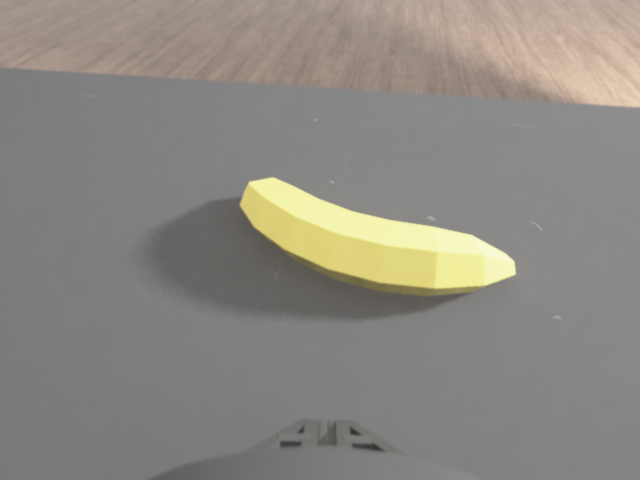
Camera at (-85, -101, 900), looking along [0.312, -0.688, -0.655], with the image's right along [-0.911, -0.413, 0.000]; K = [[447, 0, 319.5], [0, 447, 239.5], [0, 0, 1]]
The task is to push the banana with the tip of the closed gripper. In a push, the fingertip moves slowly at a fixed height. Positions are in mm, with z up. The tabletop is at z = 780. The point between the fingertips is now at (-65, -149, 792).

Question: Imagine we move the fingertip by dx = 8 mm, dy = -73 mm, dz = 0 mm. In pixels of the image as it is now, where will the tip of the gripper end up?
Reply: (388, 245)

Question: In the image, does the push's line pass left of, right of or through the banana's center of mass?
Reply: Right of it

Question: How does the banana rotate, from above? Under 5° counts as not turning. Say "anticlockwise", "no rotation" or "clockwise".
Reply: anticlockwise
